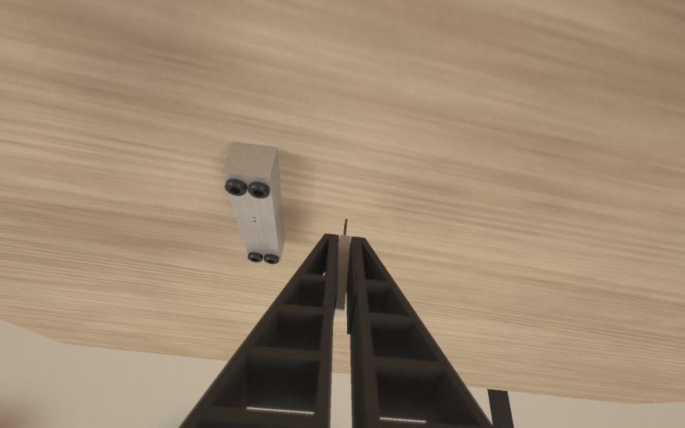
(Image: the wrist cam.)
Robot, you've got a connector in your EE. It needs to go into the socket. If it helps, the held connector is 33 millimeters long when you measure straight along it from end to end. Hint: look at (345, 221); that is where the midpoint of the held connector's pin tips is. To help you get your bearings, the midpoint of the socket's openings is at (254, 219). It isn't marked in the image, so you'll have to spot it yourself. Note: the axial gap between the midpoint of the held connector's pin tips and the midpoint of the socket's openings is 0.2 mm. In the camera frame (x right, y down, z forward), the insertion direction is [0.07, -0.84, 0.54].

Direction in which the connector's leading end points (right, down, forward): [0.08, -0.80, 0.59]
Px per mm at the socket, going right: 2.8
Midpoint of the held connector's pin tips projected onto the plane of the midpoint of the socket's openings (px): (345, 220)
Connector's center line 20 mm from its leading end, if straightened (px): (341, 275)
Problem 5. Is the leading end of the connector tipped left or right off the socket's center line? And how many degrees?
1.3 deg right
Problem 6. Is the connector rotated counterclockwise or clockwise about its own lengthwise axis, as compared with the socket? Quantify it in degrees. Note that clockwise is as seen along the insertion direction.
Can't tell exactly from this view: probably between 17.0 deg clockwise and 32.0 deg counterclockwise. A closer look or another angle would help.
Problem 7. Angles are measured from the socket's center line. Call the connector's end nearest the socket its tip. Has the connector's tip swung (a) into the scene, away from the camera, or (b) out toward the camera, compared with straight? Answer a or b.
a
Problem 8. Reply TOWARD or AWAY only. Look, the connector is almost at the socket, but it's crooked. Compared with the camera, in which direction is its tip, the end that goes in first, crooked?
AWAY
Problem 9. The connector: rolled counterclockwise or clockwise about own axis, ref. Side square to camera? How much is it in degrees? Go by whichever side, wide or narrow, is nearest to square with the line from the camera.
Can't tell exactly from this view: somewhere between 24.0 deg clockwise and 26.0 deg counterclockwise. A closer look or another angle would help.
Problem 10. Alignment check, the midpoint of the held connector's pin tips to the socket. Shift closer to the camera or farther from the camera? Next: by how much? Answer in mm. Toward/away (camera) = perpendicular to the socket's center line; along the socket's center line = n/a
9.4 mm farther
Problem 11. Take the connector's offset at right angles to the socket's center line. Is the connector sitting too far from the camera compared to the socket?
No
